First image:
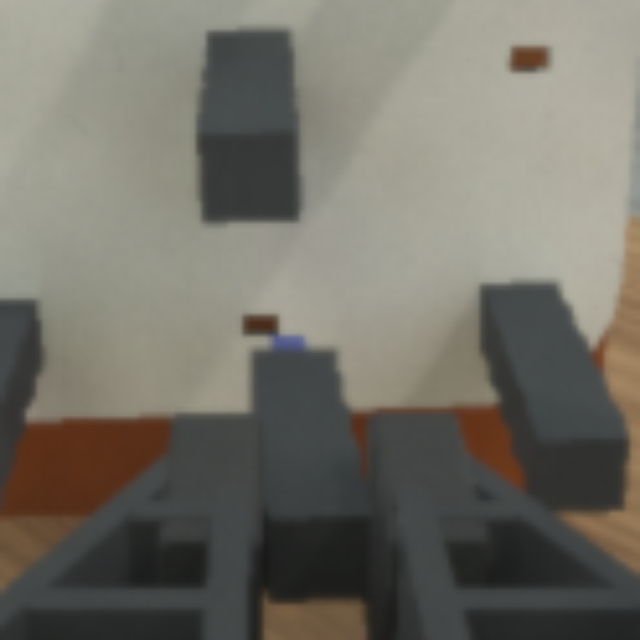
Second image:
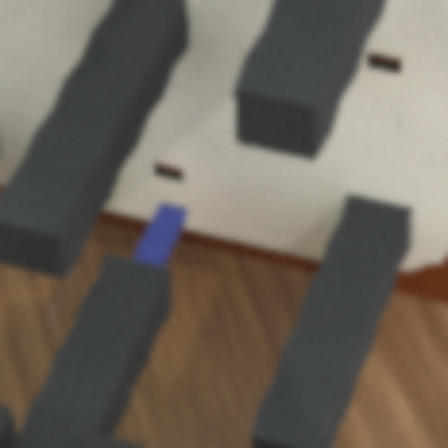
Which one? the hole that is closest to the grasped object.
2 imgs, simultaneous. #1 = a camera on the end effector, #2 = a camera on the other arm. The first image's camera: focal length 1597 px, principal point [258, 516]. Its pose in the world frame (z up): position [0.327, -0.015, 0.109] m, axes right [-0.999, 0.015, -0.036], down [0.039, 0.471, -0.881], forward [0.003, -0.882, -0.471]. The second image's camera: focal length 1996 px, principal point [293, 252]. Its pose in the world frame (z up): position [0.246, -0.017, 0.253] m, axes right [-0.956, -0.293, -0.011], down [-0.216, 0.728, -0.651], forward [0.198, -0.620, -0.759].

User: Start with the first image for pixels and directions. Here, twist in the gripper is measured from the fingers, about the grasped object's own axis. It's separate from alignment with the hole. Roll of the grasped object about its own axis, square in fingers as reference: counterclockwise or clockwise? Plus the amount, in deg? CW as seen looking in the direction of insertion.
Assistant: Can't tell exactly from this view: somewhere between 22° clockwise and 18° counterclockwise. A closer look or another angle would help.
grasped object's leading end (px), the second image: [173, 210]
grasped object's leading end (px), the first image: [287, 345]
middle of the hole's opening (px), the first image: [260, 325]
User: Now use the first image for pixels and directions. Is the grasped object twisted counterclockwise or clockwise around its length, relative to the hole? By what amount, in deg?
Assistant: Hard to tell from this view: somewhere between 20° clockwise and 20° counterclockwise. I'd look again from closer, or from another side.
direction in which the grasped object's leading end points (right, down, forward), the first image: [-0.03, -0.41, 0.91]
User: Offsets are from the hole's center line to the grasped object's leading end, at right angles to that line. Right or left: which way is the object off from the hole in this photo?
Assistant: It's off to the right.
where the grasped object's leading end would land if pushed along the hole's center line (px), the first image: [286, 324]
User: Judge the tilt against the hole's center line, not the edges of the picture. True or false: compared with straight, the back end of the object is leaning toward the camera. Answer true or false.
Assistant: true
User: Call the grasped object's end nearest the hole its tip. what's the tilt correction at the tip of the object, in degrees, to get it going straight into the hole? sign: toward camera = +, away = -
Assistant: +4°
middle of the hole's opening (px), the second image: [168, 172]
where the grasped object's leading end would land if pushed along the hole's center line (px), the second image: [189, 177]
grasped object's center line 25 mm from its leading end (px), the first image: [298, 417]
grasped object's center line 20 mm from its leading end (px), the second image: [128, 305]
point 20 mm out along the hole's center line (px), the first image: [260, 388]
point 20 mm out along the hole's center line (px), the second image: [120, 268]
